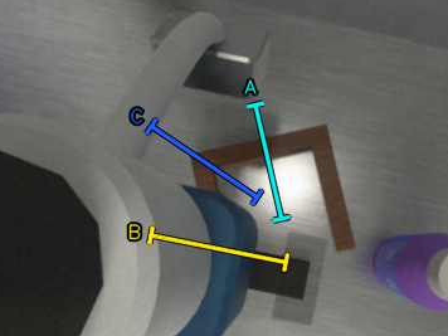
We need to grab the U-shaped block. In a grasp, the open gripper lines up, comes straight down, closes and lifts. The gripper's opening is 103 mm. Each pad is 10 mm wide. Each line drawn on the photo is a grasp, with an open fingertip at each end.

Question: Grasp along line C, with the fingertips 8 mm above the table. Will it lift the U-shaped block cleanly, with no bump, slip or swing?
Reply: Yes
